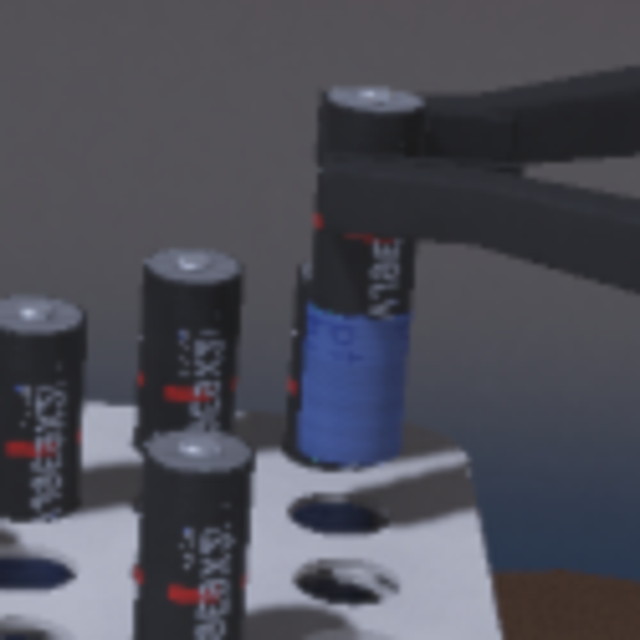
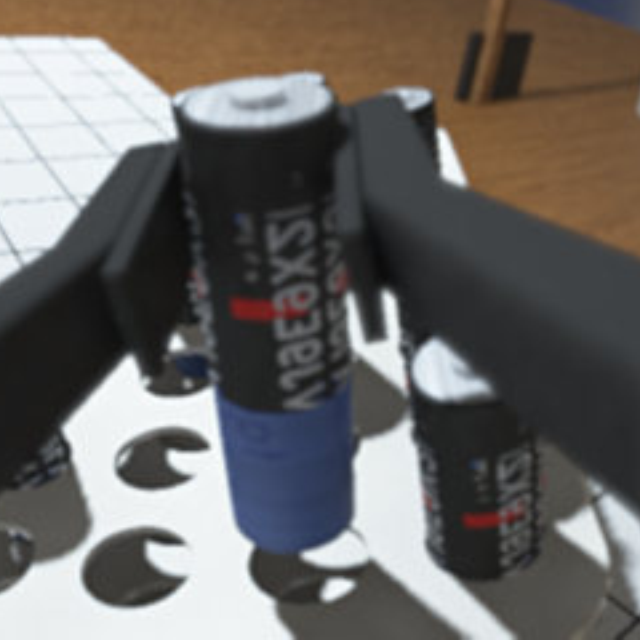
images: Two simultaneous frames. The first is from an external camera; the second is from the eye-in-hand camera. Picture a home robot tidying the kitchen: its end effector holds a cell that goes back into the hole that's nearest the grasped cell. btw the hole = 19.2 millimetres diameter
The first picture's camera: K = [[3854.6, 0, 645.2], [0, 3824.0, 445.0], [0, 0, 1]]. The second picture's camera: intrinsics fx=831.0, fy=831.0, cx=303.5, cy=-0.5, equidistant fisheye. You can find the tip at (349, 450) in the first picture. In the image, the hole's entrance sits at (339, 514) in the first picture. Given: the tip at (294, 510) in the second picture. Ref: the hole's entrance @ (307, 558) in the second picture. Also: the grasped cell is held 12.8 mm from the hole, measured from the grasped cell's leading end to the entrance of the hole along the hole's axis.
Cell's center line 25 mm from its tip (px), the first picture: (359, 317)
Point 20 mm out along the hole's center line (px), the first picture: (347, 413)
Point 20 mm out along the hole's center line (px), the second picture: (286, 474)
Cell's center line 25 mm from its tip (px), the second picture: (281, 384)
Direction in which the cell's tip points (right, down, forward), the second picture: [0.06, 0.98, 0.20]
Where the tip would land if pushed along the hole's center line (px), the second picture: (307, 562)
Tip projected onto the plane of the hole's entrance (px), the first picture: (344, 514)

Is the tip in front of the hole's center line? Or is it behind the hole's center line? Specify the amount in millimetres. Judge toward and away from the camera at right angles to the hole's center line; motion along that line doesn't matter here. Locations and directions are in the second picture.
0.8 mm in front

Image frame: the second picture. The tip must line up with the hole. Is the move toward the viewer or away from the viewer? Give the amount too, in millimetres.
0.8 mm away

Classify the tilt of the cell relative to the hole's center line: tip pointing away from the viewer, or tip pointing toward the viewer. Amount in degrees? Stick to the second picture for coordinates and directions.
1° away

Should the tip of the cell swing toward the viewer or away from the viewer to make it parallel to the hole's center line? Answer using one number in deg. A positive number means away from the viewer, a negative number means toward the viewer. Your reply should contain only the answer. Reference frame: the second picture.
-1

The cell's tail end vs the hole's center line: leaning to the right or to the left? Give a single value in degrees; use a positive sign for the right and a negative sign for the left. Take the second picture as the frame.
5
